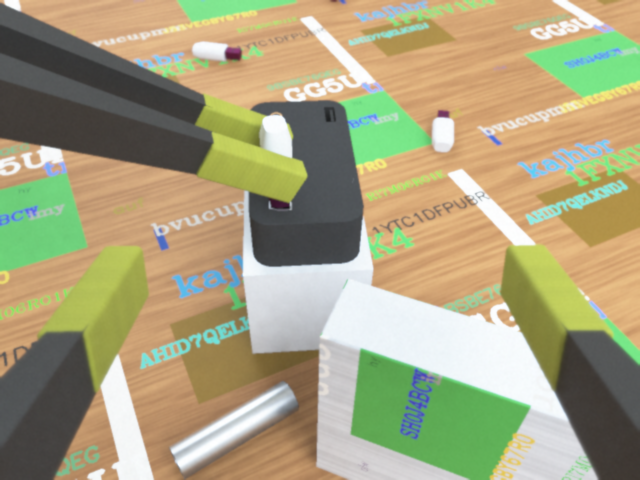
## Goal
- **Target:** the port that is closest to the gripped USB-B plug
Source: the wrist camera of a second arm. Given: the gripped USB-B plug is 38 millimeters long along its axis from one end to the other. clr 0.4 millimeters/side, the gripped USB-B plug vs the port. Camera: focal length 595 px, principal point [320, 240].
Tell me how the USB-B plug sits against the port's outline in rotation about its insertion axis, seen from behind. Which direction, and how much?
Counterclockwise, 10 degrees

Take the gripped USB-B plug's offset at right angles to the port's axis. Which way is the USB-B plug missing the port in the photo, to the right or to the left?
It's missing it to the left.

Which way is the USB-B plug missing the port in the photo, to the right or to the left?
It's missing it to the left.
